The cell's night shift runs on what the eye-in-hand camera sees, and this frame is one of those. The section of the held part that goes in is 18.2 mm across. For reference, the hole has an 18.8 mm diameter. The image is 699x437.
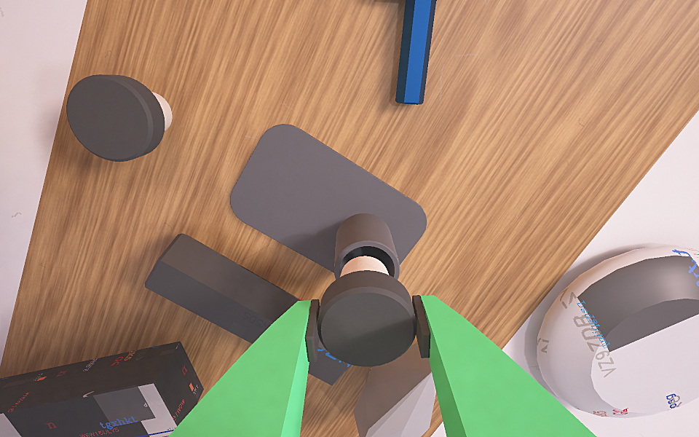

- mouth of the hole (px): (367, 271)
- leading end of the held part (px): (364, 276)
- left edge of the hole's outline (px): (339, 273)
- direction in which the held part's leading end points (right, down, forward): [0.02, -0.39, 0.92]
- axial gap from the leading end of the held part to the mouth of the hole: 7 mm
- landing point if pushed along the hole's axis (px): (363, 266)
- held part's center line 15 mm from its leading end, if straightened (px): (366, 303)
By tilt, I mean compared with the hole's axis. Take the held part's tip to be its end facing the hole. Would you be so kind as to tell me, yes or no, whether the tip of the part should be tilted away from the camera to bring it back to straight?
Yes
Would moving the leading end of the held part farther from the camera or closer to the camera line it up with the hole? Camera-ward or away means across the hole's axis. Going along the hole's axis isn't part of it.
farther
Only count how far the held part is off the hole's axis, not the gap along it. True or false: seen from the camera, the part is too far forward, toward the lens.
True
